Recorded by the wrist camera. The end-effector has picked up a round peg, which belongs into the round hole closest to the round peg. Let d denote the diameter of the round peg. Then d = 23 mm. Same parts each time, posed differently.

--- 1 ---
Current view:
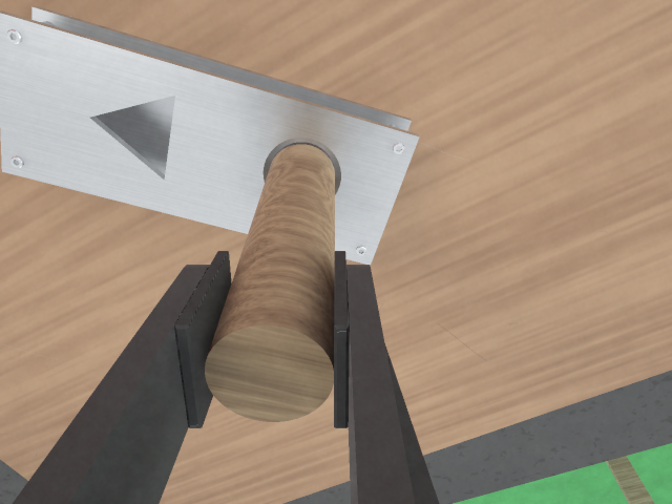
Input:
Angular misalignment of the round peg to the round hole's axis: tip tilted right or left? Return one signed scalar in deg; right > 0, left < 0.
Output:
0
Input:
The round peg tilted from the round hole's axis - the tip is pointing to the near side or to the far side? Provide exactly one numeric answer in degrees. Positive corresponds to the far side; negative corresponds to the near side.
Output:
0
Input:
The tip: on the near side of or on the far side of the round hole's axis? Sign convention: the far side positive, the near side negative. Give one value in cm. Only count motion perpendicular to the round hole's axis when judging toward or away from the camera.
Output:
0.00
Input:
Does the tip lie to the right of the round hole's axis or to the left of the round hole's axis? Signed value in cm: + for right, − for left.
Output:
0.00
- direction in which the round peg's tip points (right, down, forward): [0.00, -0.49, 0.87]

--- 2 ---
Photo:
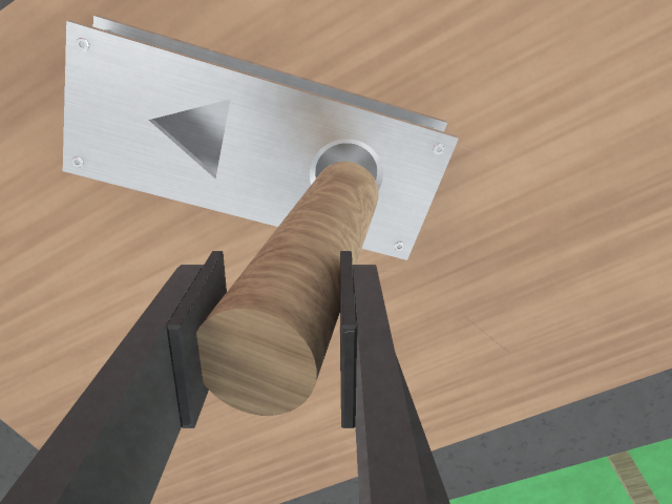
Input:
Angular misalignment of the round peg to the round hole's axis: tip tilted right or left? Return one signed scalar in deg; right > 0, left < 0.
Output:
10
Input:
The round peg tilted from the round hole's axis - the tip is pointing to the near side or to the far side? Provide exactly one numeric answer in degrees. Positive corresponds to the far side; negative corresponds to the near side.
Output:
5
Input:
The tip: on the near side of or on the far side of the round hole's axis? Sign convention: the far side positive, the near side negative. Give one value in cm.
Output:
0.25
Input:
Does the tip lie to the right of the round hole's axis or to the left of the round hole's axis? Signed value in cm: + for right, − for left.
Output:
-0.04
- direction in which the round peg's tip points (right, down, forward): [0.19, -0.41, 0.89]

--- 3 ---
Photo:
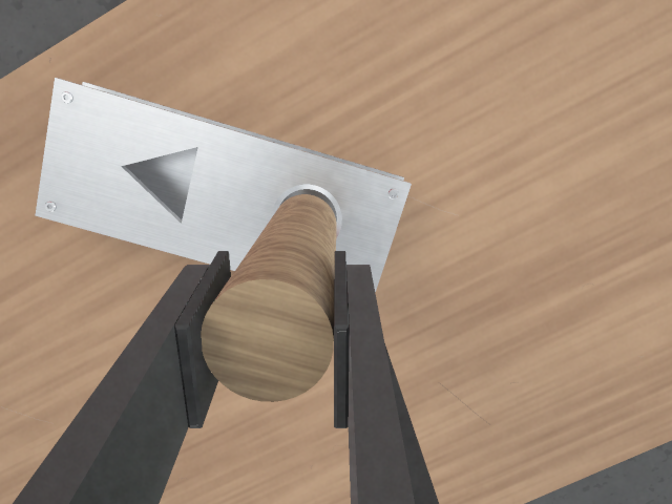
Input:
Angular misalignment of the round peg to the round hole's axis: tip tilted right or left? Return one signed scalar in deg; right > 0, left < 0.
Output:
0
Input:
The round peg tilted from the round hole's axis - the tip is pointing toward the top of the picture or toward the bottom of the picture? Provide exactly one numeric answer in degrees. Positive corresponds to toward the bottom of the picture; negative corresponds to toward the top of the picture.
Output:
0
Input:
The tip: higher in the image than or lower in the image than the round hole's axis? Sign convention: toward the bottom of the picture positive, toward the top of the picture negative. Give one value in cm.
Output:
0.00
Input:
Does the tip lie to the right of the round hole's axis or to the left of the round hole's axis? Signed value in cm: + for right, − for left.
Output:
0.00
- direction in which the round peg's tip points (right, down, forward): [0.01, -0.26, 0.97]

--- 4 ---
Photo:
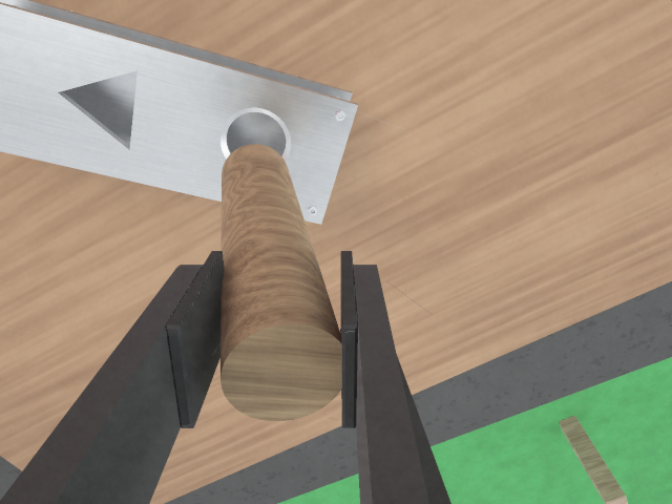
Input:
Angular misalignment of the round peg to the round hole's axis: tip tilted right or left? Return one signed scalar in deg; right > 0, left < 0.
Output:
-6
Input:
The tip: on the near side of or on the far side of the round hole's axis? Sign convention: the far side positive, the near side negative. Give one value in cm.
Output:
0.28
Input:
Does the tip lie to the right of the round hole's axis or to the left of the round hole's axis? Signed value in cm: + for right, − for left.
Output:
0.19
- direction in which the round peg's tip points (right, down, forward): [-0.19, -0.49, 0.85]

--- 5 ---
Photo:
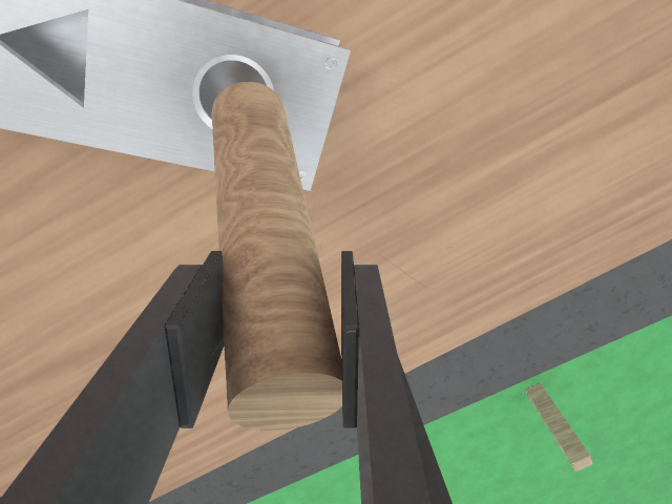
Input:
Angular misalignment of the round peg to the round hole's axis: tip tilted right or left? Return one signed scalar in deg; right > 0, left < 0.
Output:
-2
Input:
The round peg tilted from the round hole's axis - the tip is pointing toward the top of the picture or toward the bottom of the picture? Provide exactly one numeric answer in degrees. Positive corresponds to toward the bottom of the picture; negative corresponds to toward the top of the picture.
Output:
-16
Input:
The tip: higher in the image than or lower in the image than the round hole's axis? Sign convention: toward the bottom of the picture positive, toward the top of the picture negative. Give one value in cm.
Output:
0.20
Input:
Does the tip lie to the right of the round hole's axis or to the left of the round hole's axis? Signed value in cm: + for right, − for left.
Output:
0.45
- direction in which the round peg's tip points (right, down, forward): [-0.19, -0.73, 0.65]

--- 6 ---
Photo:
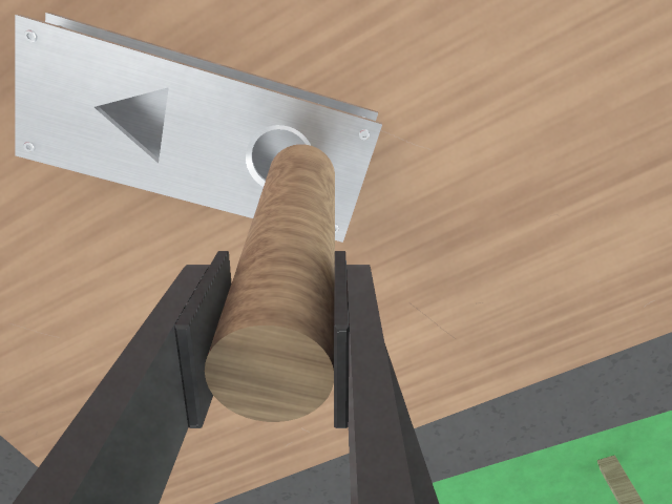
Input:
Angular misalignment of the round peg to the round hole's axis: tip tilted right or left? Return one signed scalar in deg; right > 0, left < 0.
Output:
-1
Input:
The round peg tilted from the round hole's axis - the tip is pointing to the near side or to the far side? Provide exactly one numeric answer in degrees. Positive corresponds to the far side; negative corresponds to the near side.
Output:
-2
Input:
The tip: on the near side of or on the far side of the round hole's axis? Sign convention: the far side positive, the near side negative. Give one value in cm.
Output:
-0.47
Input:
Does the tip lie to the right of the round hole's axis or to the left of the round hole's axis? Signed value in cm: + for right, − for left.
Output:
0.94
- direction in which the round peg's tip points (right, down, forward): [0.00, -0.49, 0.87]

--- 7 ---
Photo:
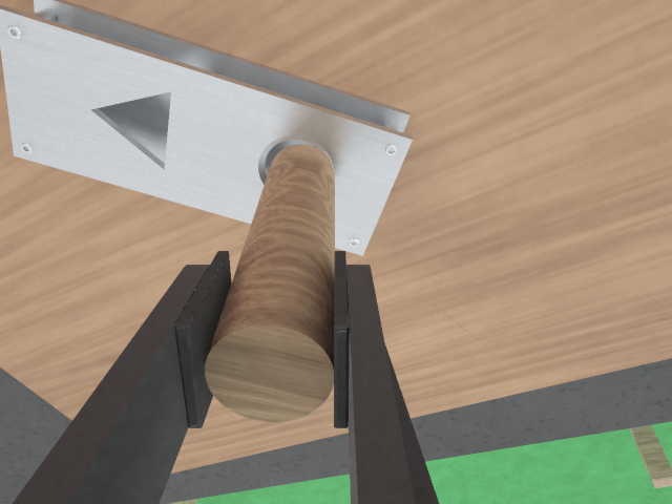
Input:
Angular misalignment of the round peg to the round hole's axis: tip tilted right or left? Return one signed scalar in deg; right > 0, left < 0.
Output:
-2
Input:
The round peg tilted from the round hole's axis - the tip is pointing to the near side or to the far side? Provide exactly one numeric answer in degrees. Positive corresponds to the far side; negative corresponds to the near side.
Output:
9
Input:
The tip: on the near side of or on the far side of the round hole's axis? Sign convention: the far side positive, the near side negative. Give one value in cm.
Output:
-0.12
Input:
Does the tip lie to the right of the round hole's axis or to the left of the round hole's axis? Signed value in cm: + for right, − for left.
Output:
0.25
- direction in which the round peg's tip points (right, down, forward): [0.00, -0.49, 0.87]

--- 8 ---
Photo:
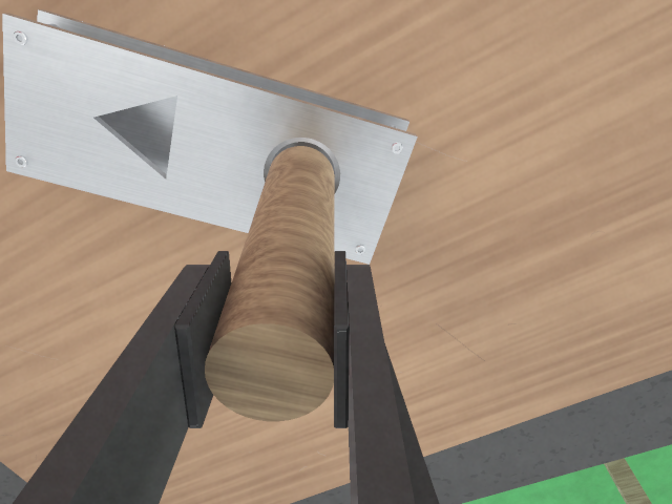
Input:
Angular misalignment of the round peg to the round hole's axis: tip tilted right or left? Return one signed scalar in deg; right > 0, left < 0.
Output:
0
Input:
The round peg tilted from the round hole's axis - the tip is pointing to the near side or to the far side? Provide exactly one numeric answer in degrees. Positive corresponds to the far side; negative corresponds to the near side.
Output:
0
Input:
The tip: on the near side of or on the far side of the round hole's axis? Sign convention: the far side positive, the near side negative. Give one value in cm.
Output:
0.00
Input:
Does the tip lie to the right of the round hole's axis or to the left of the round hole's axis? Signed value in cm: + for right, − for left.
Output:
0.00
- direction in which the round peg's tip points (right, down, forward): [0.00, -0.49, 0.87]
